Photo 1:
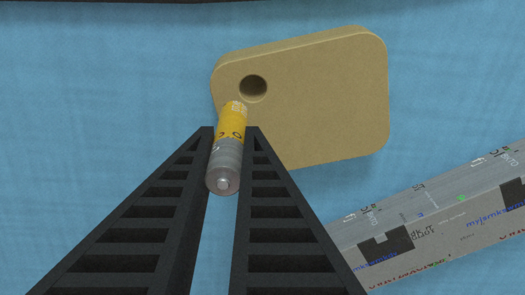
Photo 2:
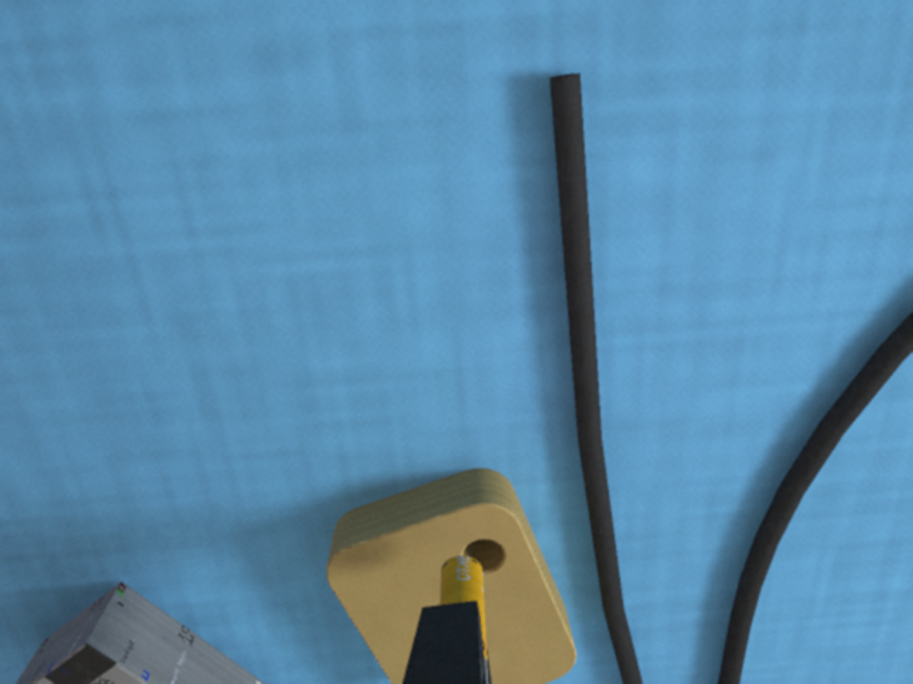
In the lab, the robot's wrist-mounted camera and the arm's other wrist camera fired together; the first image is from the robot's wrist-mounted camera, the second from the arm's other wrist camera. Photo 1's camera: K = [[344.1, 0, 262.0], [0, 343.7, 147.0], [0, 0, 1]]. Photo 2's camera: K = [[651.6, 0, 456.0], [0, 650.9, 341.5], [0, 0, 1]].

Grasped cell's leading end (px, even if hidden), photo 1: (234, 112)
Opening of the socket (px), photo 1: (253, 88)
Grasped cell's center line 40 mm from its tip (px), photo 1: (224, 173)
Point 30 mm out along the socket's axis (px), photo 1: (253, 120)
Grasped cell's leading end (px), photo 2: (461, 571)
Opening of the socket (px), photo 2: (483, 556)
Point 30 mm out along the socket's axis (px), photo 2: (493, 649)
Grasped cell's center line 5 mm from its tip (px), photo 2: (461, 585)
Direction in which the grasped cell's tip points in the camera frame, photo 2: [0.00, -0.39, 0.92]
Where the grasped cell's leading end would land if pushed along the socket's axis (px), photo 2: (459, 539)
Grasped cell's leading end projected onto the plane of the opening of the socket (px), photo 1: (235, 101)
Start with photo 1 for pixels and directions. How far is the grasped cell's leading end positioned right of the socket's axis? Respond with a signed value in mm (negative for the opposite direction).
-7
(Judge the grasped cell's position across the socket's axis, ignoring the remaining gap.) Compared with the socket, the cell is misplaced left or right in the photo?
Left
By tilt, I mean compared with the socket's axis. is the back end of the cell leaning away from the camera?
yes
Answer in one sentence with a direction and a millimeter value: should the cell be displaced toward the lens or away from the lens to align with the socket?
It should be displaced 6 mm toward the lens.
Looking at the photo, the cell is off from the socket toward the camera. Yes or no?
No
